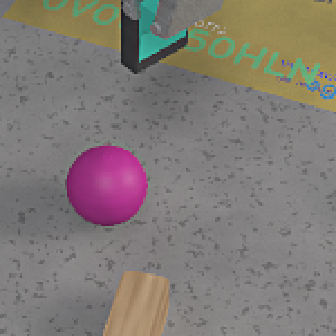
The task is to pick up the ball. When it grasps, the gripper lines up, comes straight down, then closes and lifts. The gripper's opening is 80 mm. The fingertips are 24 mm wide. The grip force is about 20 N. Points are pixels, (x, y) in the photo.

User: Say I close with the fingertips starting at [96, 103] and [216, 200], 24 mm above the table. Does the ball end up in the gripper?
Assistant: No.
